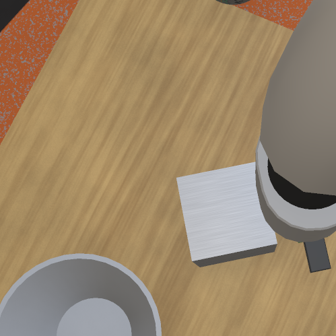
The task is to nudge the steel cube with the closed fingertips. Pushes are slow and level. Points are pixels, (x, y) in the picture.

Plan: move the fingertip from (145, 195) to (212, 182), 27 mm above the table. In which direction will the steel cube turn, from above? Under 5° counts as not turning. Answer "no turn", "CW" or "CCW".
CW
